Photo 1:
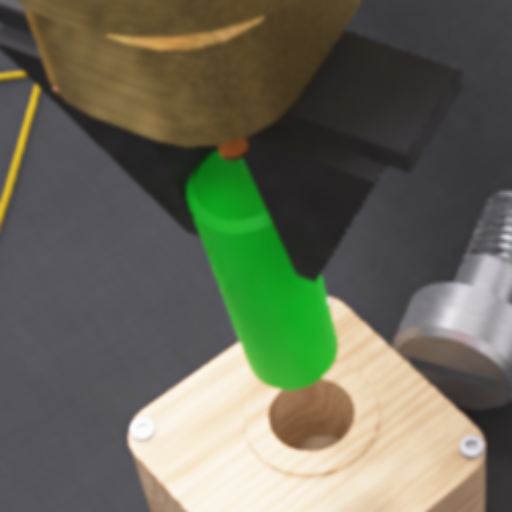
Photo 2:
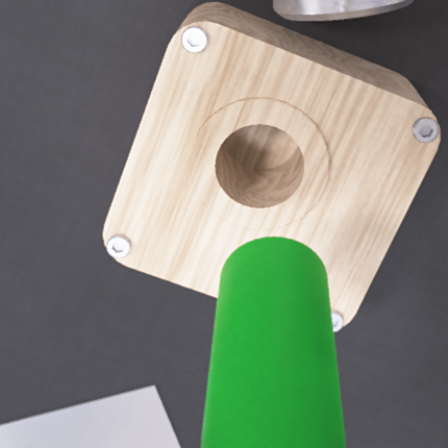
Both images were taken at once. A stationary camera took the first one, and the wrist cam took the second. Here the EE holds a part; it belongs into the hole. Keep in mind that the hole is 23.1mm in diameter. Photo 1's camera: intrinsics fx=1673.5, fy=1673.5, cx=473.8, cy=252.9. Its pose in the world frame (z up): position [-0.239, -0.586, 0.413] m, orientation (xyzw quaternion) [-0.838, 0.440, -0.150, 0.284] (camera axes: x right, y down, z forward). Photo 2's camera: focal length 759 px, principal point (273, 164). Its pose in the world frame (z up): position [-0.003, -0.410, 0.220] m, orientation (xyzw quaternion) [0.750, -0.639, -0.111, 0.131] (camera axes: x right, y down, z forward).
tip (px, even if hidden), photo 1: (293, 352)
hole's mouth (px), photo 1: (311, 414)
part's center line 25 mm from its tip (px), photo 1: (277, 300)
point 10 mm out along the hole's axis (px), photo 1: (308, 393)
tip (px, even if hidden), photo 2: (273, 277)
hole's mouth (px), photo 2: (259, 167)
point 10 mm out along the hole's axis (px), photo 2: (259, 181)
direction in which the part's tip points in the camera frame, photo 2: [0.00, -0.45, 0.89]
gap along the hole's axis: 43 mm
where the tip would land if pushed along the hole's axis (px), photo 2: (273, 198)
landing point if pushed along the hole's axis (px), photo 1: (307, 444)

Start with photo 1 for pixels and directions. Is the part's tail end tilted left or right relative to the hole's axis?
left

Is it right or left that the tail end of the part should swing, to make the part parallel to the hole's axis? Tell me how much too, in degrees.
4 deg right

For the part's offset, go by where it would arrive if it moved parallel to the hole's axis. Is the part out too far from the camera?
No

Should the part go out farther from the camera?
Yes

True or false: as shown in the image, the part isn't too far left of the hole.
False

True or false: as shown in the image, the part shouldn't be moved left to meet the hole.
True

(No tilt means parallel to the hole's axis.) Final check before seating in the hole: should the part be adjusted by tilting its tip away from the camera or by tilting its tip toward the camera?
It should be adjusted by tilting its tip 5° toward the camera.

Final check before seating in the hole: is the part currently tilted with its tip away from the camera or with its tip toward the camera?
It is tilted with its tip 5° away from the camera.
